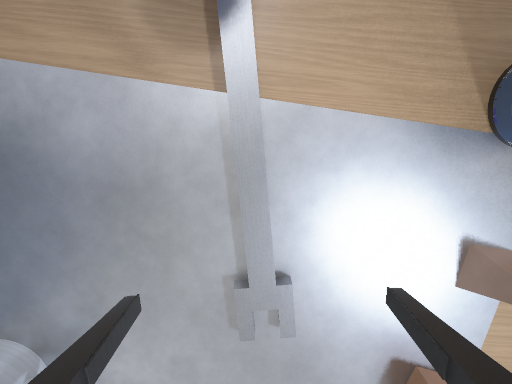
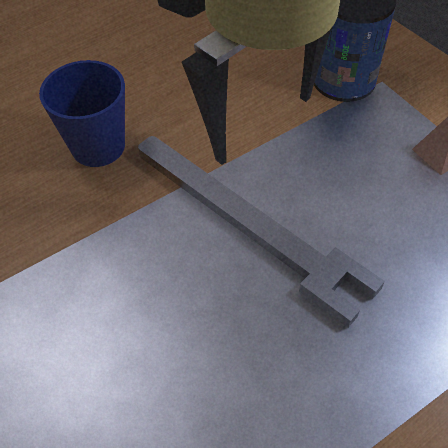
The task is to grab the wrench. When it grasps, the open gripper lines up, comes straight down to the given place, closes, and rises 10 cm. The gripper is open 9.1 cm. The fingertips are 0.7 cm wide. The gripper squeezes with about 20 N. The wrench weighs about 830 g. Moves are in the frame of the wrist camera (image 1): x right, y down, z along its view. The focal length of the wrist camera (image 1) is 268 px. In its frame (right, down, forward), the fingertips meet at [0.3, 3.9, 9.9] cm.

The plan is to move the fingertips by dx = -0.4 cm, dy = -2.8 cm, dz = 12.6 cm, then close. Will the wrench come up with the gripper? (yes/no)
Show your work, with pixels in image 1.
Open fingertips: [200, 207] and [308, 203]
Their height above the table: 0.7 cm
Way in: clear.
The fingers overlap it by 0.7 cm from their tips.
Width at the pads: 2.3 cm
Once gripped, the pads press on it head-on.
Weight: about 830 g
Center of mass: [254, 203], 0.2 cm horizontally from the middle of where it's gripped
The pads can hold that.
Answer: yes

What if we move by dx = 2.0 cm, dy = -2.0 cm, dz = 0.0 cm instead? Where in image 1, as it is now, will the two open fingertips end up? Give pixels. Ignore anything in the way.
[193, 249] and [439, 241]
